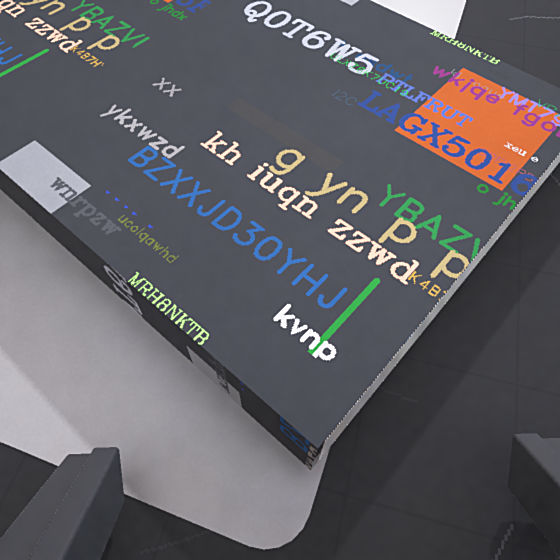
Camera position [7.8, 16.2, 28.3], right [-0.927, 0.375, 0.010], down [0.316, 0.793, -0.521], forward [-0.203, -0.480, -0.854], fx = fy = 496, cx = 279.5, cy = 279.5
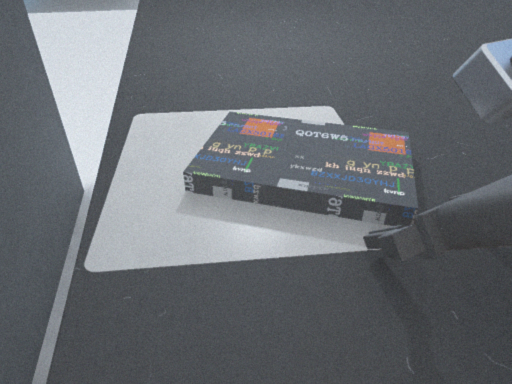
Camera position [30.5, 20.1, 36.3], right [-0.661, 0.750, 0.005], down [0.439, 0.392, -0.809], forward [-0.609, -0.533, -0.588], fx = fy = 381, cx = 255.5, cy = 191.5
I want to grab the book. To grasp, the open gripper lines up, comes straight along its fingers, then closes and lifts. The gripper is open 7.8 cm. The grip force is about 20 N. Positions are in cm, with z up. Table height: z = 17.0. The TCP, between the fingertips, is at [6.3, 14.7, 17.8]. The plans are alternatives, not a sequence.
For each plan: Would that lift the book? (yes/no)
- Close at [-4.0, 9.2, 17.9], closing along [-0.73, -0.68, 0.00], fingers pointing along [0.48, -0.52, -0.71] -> no
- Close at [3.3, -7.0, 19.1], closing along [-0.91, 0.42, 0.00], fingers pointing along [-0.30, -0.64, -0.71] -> no
